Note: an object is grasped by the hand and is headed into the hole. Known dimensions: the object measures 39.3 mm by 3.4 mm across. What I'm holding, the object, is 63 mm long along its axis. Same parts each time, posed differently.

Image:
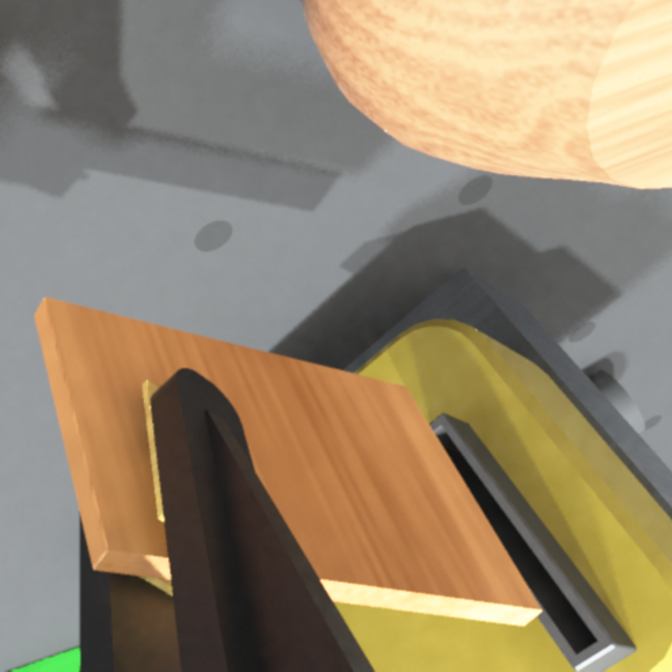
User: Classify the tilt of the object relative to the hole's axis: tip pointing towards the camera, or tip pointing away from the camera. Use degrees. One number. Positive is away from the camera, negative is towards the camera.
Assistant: -17

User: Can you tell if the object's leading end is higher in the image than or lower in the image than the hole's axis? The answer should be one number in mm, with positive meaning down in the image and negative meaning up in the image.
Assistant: -3

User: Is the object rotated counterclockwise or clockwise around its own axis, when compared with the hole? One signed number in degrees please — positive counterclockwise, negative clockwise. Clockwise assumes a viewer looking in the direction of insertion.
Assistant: 0

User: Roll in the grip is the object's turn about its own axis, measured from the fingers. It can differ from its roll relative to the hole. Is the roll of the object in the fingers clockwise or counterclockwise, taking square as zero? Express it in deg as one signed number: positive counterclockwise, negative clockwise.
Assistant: -1

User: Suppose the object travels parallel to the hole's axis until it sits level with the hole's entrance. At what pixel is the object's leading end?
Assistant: (522, 516)

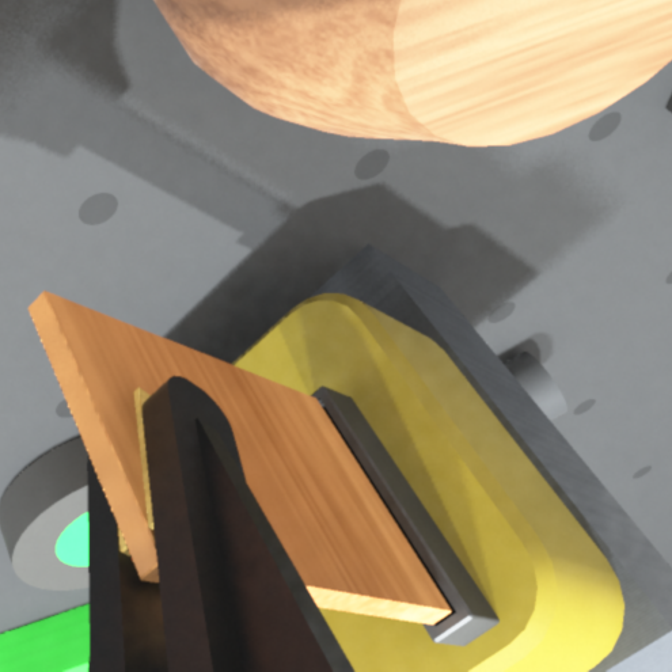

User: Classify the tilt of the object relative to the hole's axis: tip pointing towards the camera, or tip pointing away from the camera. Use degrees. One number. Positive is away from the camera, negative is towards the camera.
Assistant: 0

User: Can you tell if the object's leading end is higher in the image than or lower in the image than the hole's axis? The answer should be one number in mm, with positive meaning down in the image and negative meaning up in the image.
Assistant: 0

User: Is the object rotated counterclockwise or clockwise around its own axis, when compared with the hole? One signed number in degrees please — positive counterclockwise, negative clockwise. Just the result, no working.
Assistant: 0

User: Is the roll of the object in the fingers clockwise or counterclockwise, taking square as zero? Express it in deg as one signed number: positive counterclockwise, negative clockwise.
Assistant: 0

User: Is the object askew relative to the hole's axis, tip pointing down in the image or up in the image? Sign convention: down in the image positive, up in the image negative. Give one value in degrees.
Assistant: 0

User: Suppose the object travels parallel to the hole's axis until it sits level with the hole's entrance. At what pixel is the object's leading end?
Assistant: (372, 503)

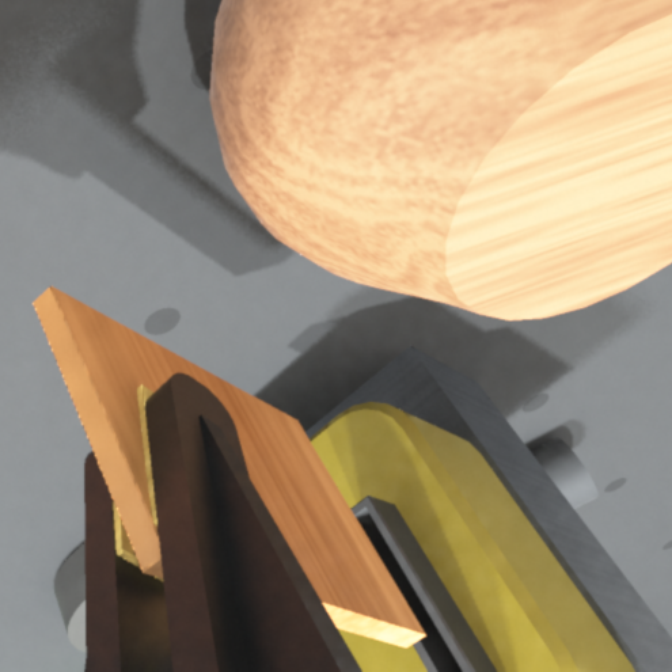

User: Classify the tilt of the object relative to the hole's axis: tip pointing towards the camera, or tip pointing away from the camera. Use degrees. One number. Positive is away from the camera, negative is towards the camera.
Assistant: 5

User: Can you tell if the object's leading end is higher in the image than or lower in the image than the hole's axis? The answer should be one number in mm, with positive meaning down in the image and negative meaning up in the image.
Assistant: -10

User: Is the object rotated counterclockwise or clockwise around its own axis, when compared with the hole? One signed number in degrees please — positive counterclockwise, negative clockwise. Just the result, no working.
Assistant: 1

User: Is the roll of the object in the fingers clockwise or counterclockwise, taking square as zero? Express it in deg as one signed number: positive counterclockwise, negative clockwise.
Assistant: 0

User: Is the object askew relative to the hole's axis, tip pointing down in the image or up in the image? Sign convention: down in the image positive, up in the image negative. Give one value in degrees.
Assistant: 3

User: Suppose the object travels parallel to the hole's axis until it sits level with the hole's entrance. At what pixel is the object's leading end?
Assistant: (427, 549)

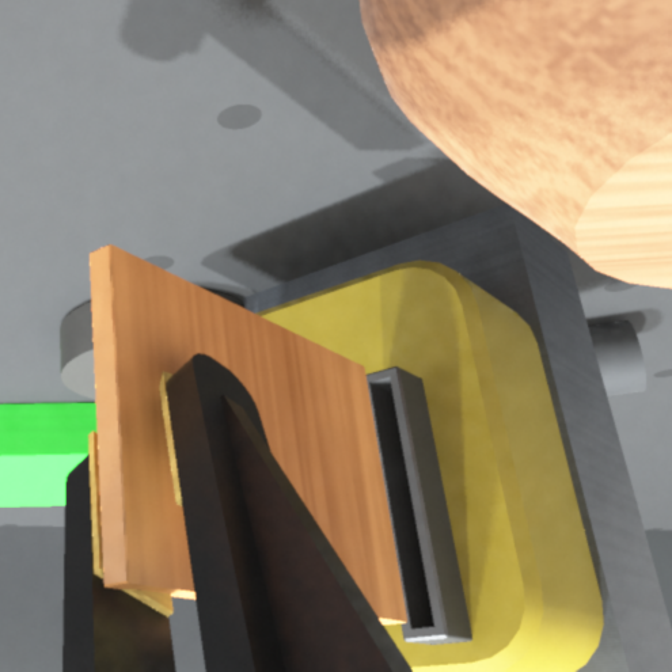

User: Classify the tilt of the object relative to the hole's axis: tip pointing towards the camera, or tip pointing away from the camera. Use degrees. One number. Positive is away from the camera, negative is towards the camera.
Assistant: 0

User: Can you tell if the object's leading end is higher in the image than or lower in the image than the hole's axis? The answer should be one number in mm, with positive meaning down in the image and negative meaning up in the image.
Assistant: 0

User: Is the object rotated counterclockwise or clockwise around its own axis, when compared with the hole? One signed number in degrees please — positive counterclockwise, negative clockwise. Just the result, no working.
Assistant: 0

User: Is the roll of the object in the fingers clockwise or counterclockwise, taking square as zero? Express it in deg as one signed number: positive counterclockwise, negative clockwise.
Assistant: -25

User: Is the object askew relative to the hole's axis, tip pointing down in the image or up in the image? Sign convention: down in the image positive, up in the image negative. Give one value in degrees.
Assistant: 0

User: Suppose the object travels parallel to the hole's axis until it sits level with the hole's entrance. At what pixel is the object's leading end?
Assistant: (400, 497)
